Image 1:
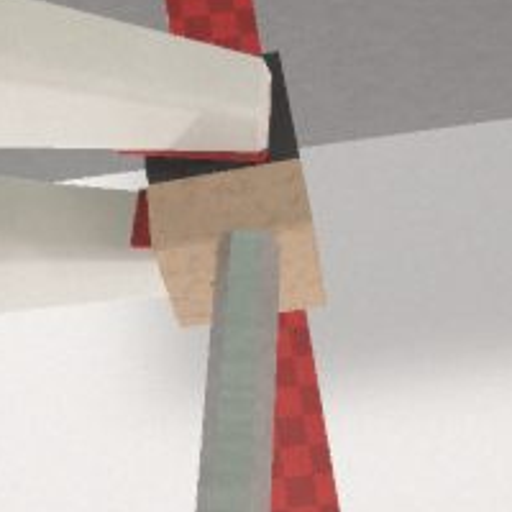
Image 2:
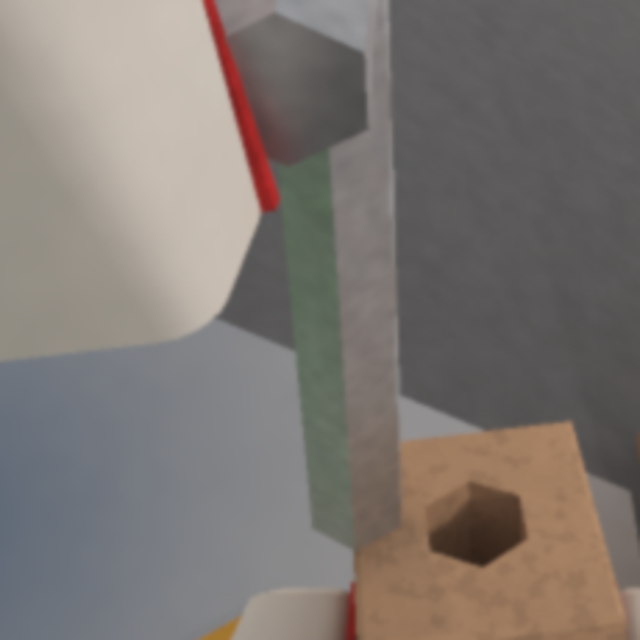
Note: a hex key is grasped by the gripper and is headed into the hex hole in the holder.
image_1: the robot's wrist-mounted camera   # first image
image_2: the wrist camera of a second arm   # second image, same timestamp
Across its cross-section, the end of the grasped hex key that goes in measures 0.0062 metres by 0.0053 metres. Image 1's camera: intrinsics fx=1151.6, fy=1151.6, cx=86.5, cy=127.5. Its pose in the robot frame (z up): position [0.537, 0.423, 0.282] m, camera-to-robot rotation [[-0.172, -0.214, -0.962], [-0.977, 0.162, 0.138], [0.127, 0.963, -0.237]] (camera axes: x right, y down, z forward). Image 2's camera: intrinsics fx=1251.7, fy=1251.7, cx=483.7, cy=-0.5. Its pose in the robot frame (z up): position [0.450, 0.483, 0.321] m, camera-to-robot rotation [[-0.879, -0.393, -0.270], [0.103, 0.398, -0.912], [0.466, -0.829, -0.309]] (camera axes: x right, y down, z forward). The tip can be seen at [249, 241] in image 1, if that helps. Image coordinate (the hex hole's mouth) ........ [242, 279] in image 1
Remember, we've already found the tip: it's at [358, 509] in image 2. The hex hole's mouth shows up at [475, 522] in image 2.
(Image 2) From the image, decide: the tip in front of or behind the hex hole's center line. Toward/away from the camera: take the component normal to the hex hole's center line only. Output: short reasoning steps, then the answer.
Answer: Image 2: tip at [358, 509], hex hole at [475, 522]
Image 1: tip at [249, 241], hex hole at [242, 279]
Let g be the gap along the axis, d the offset away from image 2's camera, and s the offset to the right in image 2
s ≈ -7.2 mm
In image 2 it looks 1.1 mm out along the axis: 0.69 g + 0.72 d + 0.04 s = 1.1
In image 1 it looks 1.2 mm across the axis (right is positive): 1.0 d + 0.03 s = 1.2
Solving: g = 0.5 mm, d = 1.4 mm
Answer: Behind
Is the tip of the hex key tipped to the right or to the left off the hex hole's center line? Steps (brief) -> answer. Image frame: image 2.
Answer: Tip at [358, 509]
30 mm back along its center line: [335, 133]
If it were straight, that would be at [320, 76]
The difference has a component of 16.3 px to the right
At about 20.01 px/mm, that's 16.3 / 20.01 = 0.8 mm
Its tail end leans asin(0.8 / 30) = 2° that way, so its tip points to the left
Answer: Left
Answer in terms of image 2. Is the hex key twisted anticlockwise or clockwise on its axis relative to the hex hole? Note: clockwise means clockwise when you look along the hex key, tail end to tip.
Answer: Clockwise
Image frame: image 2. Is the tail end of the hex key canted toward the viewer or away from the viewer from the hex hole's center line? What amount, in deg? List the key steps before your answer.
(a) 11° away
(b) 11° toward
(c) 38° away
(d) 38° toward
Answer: If it were straight, the hex key would be seen about 45° from end-on
It's seen about 34° from end-on
Its tail end leans 45 - 34 = 11° toward the viewer, so its tip points away from the viewer
Answer: b
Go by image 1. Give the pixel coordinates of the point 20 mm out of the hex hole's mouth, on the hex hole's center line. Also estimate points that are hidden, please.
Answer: [268, 460]
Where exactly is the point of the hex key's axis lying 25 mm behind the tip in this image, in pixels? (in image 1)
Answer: [233, 487]
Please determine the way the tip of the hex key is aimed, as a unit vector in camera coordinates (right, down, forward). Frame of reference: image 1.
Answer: [0.14, -0.77, 0.62]
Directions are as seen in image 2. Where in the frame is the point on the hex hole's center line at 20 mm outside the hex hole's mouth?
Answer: [465, 250]
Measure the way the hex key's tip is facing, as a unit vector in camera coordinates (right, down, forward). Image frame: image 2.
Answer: [-0.02, 0.83, 0.55]
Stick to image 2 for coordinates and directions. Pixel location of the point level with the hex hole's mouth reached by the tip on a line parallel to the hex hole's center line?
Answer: [358, 516]
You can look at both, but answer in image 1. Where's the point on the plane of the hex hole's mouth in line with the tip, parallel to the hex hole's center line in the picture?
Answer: [248, 236]
